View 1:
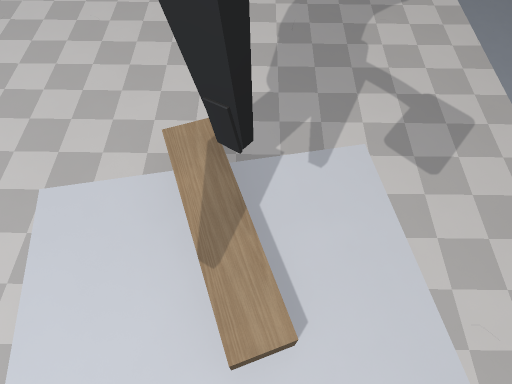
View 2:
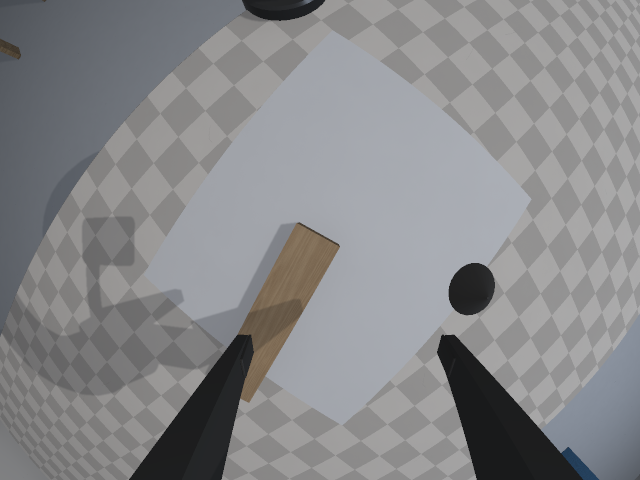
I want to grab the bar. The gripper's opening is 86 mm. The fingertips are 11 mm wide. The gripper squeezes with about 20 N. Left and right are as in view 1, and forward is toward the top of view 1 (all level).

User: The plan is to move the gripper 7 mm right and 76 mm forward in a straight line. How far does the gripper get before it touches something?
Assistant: All the way
